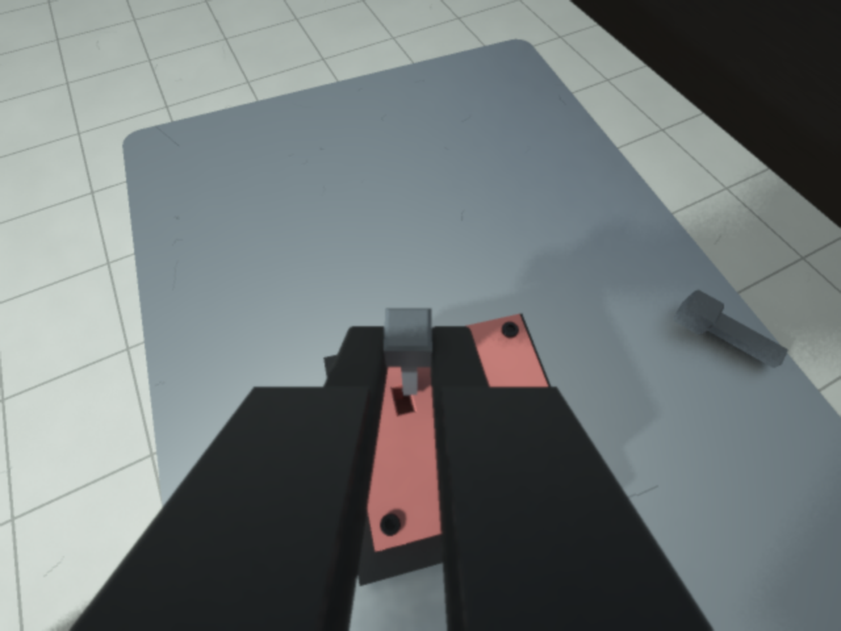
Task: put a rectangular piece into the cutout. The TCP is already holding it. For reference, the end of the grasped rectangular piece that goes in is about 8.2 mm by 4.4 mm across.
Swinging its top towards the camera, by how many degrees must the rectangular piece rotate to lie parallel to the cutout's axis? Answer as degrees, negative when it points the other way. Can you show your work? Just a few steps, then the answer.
Leading end at (410, 382)
30 mm back along its center line: (408, 345)
If it were straight, that would be at (408, 345)
The difference has a component of 0.0 px further from the camera
At about 3.51 px/mm, that's 0.0 / 3.51 = 0.0 mm
Its top leans asin(0.0 / 30) = 0° that way
Answer: 0

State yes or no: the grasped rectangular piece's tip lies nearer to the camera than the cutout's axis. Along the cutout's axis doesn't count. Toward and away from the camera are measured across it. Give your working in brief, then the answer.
Leading end at (410, 382), cutout at (403, 398)
Gap along the axis ≈ 1.6 mm
Pushed straight in, it lands at (410, 384)
Its miss has a component of 14.2 px further from the camera
Scale that way ≈ 2.99 px/mm
Offset = 14.2 / 2.99 = 4.7 mm
Answer: No

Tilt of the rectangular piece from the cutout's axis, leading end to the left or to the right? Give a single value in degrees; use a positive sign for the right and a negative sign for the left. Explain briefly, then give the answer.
Leading end at (410, 382)
30 mm back along its center line: (408, 345)
If it were straight, that would be at (408, 345)
The difference has a component of 0.0 px to the left
At about 3.81 px/mm, that's 0.0 / 3.81 = 0.0 mm
Its top leans asin(0.0 / 30) = 0° that way
Answer: 0

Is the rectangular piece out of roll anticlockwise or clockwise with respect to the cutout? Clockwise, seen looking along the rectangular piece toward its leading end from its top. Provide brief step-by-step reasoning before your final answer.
Across its leading end, its midline runs from (403, 382) to (417, 382)
Matched to the cutout, that would run from (403, 384) to (417, 380)
So it's rolled about 14° clockwise
Answer: Clockwise
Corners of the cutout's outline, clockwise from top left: (391, 387), (408, 383), (415, 410), (397, 414)
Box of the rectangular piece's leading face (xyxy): [403, 370, 417, 394]
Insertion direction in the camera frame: [0.00, 0.46, 0.89]
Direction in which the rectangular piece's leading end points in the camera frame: [0.00, 0.46, 0.89]
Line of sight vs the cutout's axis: 17°
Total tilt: 0°
